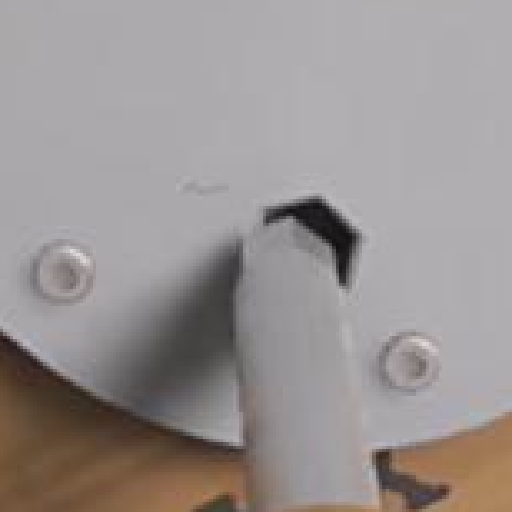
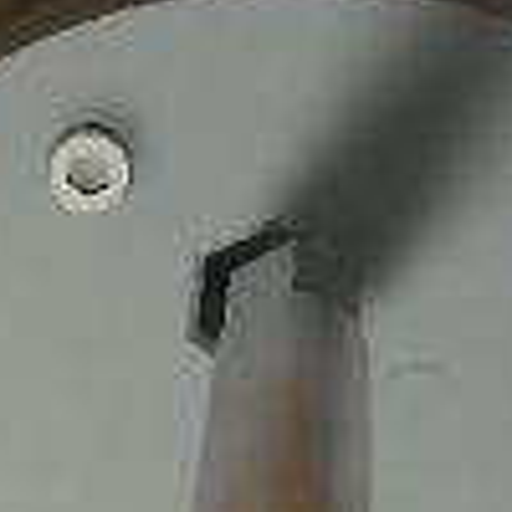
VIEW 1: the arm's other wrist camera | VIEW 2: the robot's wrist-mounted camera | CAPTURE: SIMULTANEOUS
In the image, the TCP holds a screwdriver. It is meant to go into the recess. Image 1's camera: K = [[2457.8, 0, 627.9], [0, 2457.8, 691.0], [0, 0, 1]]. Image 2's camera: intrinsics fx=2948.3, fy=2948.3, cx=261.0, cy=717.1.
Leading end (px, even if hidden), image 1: [284, 264]
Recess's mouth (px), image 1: [304, 252]
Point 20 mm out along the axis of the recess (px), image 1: [297, 335]
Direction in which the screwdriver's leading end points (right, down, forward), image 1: [-0.16, -0.45, 0.88]
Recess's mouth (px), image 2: [268, 303]
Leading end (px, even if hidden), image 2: [296, 307]
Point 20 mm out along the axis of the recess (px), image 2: [280, 411]
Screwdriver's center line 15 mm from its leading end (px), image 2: [289, 398]
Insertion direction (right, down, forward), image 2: [-0.03, -0.41, 0.91]
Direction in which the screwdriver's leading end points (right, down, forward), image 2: [0.03, -0.44, 0.90]
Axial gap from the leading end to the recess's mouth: 3 mm
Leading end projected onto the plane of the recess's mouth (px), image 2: [294, 294]
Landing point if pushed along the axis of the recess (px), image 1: [285, 255]

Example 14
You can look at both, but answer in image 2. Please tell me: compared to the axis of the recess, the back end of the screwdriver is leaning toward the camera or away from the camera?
Away

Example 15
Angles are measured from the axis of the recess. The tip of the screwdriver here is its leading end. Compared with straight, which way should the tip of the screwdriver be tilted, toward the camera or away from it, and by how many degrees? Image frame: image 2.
Away from the camera, 1.9°

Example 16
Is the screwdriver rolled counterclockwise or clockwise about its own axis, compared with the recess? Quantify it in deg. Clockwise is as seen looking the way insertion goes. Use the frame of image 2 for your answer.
Counterclockwise, 7.0 degrees

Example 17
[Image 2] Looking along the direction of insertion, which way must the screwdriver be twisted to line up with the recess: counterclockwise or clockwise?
clockwise

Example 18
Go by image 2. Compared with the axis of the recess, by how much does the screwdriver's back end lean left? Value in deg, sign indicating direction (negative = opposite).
+3.8

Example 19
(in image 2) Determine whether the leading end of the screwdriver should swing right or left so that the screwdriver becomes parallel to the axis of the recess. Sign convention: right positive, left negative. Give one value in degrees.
-3.8

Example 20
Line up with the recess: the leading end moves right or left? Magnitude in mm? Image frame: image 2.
Left, 2 mm

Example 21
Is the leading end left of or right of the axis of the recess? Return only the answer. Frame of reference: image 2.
Right

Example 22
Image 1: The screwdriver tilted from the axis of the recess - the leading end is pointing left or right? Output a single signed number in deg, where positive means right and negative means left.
-3.7

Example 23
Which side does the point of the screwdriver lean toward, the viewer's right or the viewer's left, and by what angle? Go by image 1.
The viewer's left, 3.7°
